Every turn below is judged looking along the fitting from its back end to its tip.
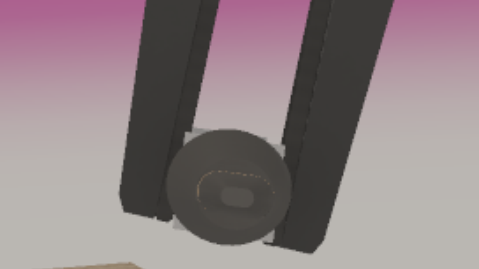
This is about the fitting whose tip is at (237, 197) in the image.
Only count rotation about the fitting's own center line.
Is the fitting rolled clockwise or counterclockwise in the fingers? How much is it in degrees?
5 degrees clockwise
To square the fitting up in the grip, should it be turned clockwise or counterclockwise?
counterclockwise
